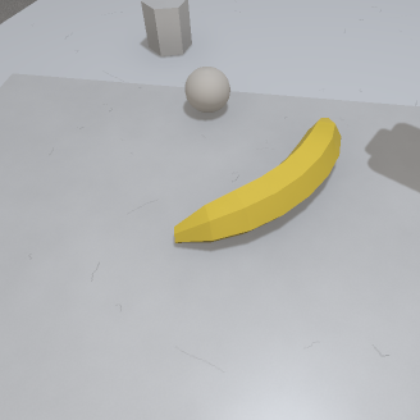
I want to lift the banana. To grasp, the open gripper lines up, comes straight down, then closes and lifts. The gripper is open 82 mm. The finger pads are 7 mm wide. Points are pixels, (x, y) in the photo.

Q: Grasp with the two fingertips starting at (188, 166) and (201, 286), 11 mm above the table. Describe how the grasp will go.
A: It slips out of the fingers as they lift.
